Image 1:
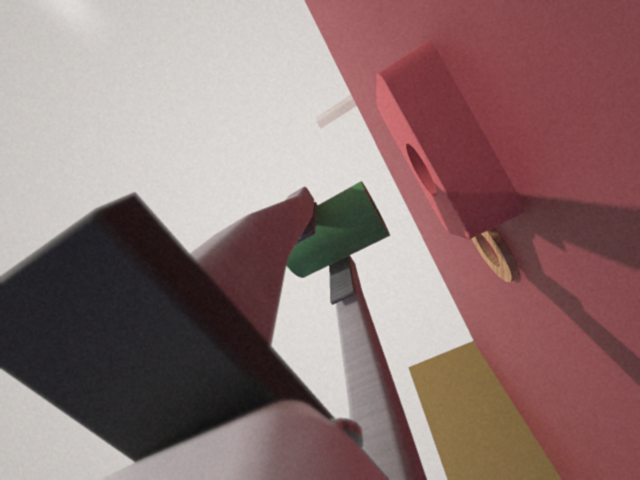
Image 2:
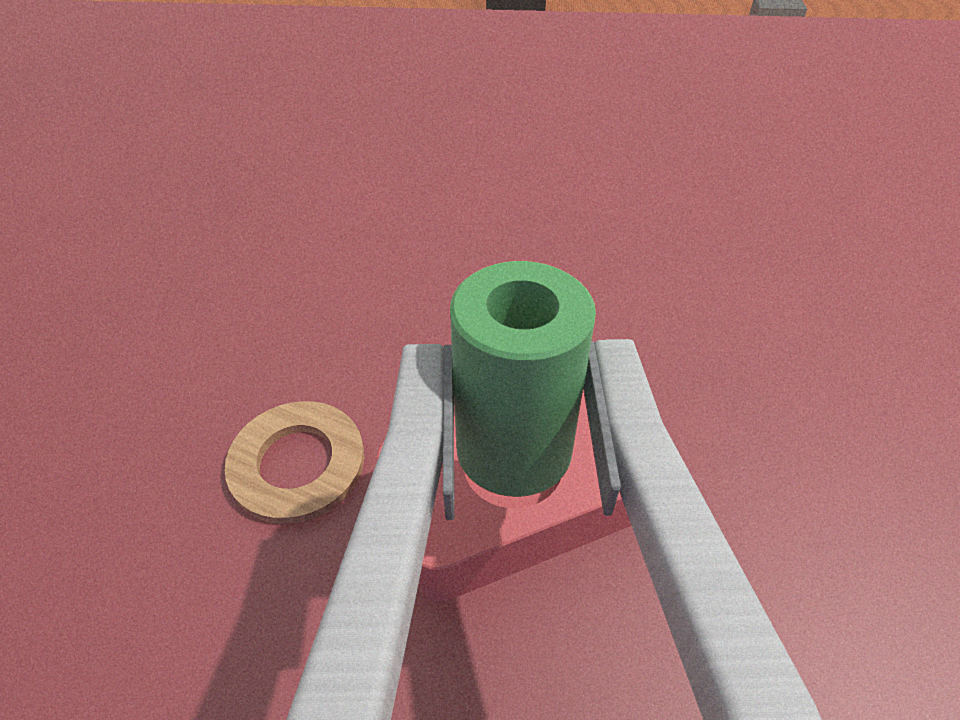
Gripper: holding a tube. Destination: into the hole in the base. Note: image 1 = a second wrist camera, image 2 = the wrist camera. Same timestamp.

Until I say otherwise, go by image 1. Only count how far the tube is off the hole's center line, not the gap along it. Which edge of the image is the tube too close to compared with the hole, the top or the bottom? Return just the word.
bottom
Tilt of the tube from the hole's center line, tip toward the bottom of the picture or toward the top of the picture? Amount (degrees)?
1.2 deg down
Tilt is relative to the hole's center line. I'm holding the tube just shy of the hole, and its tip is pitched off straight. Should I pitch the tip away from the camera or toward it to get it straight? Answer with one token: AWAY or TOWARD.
AWAY
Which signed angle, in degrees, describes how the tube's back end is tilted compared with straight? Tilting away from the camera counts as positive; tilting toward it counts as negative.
+2.8°
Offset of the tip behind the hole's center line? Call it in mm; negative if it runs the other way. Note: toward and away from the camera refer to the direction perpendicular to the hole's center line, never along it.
-10.7
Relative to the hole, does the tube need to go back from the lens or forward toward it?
Back from the lens, 10.7 mm.
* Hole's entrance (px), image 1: (420, 170)
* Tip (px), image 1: (375, 208)
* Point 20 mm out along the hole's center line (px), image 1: (383, 191)
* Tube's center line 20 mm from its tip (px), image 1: (338, 227)
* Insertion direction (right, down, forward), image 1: [0.86, -0.47, -0.21]
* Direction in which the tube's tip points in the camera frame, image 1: [0.86, -0.45, -0.25]
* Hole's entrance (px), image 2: (513, 463)
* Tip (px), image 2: (514, 446)
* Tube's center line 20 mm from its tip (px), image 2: (517, 394)
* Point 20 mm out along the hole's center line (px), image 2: (515, 423)
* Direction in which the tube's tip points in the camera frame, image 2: [0.00, 0.69, 0.73]
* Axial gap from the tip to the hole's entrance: 27.1 mm
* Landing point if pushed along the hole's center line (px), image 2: (510, 499)
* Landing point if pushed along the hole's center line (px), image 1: (430, 178)
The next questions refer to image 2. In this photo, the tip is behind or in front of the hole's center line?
In front
